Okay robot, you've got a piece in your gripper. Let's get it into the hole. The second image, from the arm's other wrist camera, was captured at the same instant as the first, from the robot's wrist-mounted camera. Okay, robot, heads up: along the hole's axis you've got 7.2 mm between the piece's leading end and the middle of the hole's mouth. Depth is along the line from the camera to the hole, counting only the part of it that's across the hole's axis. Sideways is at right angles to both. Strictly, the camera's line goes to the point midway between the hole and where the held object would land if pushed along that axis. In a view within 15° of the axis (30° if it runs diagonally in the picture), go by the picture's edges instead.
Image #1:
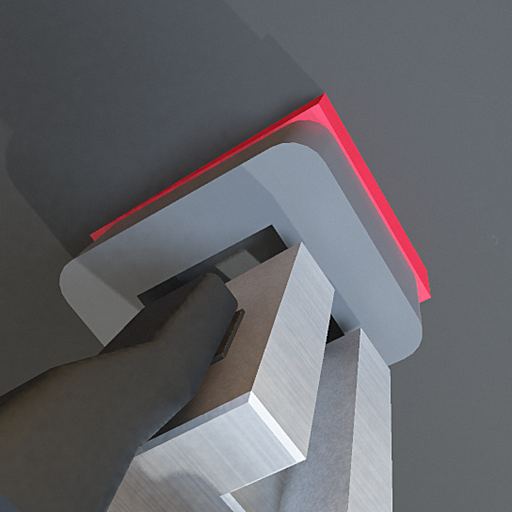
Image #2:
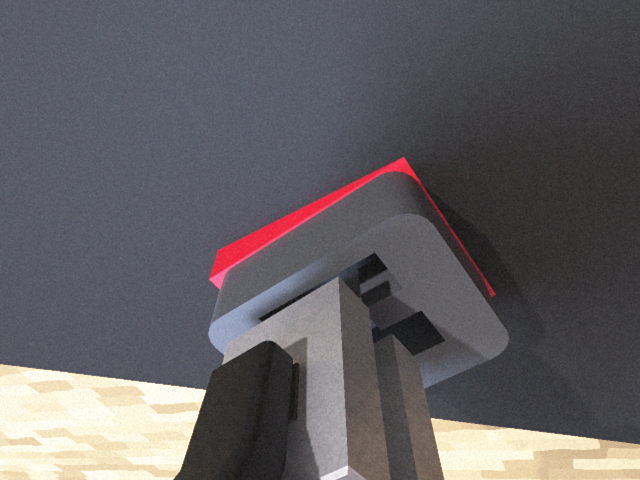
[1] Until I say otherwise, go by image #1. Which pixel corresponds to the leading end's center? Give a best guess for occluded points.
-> [278, 341]
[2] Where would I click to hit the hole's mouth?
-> [248, 325]
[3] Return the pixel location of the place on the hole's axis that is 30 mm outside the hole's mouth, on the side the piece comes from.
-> [216, 402]
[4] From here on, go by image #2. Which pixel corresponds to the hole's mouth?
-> [353, 329]
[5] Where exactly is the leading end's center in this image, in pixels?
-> [323, 349]
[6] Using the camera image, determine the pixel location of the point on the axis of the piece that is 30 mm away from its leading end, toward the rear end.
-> [324, 442]
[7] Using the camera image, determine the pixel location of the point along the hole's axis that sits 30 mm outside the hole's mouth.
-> [360, 413]
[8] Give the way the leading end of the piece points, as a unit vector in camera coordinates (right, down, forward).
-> [0.00, -0.55, 0.84]
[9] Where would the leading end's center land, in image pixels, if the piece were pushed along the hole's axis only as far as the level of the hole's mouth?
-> [323, 332]
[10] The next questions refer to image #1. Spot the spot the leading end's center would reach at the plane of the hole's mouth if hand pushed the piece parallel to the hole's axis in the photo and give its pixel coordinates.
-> [283, 326]
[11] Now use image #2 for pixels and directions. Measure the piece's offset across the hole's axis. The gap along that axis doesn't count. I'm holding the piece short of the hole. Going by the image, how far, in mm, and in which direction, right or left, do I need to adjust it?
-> 9.2 mm, right
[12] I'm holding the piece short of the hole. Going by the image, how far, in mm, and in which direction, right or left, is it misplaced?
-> 9.2 mm, left
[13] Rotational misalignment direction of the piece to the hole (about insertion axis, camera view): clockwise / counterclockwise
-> counterclockwise
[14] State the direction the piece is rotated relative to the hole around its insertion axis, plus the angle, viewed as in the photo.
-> counterclockwise, 2°
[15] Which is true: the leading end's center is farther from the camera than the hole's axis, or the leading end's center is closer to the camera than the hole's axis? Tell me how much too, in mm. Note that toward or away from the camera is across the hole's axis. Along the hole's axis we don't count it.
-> Farther, 0.5 mm
